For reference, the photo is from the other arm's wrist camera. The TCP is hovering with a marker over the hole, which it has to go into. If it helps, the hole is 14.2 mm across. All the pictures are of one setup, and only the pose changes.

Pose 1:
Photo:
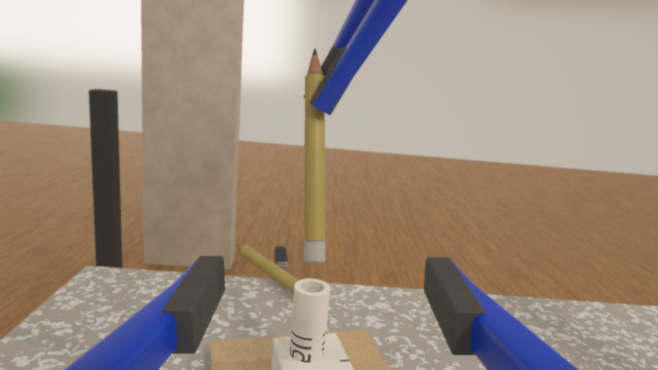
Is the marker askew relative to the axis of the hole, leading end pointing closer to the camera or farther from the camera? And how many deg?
Closer, 19 degrees
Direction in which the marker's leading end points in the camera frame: [0.00, 1.00, -0.08]

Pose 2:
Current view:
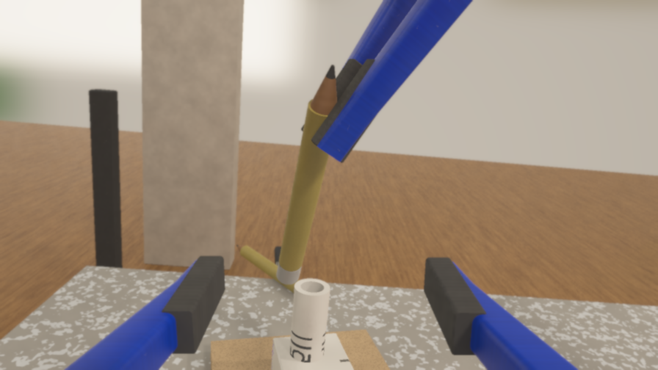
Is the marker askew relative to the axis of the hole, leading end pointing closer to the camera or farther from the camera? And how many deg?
Farther, 29 degrees
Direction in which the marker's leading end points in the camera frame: [-0.19, 0.71, 0.68]

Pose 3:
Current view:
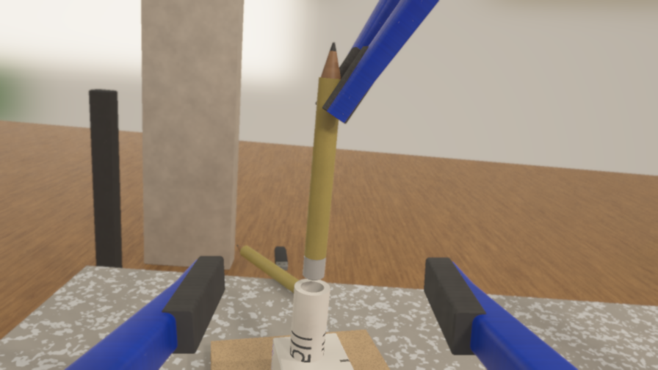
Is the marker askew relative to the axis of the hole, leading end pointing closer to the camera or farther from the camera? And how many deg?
0 degrees
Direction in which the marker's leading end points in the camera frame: [-0.09, 0.96, 0.25]

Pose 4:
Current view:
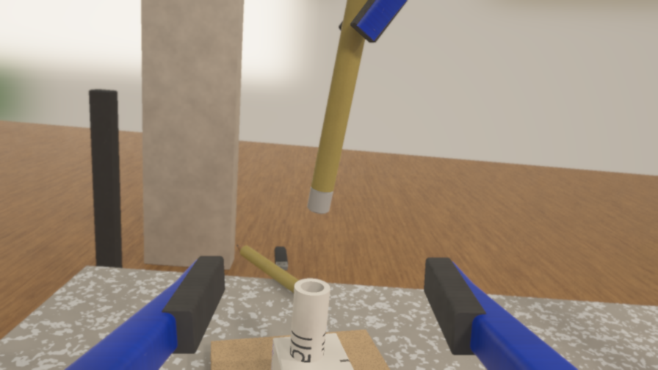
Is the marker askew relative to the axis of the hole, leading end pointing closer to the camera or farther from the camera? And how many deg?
Farther, 4 degrees
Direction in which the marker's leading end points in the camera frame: [-0.19, 0.93, 0.32]
